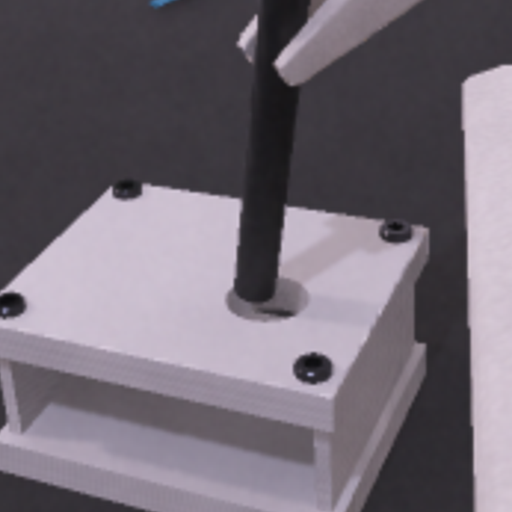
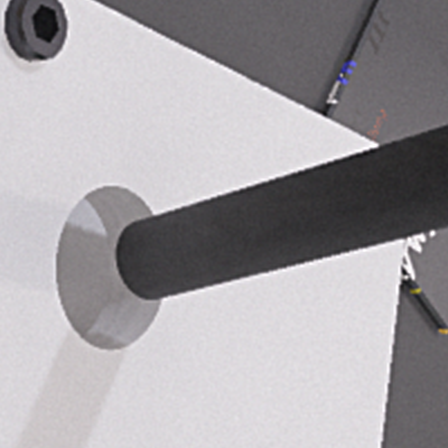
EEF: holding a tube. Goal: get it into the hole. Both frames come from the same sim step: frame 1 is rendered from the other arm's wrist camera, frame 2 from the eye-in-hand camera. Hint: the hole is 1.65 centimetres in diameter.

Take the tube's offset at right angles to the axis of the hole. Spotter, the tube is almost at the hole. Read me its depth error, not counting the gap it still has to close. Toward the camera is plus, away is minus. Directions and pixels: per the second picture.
-2.2 mm
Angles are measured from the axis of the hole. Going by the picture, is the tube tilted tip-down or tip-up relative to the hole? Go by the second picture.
tip-down
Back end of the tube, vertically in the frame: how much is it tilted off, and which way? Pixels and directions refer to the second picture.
10°, up
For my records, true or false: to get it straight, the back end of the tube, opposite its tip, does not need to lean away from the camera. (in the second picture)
False
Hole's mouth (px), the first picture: (267, 298)
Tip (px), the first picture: (254, 288)
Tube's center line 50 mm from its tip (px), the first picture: (277, 74)
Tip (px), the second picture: (147, 260)
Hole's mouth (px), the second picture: (113, 267)
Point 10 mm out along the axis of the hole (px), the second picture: (190, 268)
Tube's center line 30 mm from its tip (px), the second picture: (366, 199)
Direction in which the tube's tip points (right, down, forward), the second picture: [-0.64, 0.22, 0.73]
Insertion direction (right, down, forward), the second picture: [-0.76, 0.04, 0.64]
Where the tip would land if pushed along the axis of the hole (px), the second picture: (128, 259)
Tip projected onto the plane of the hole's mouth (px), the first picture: (255, 299)
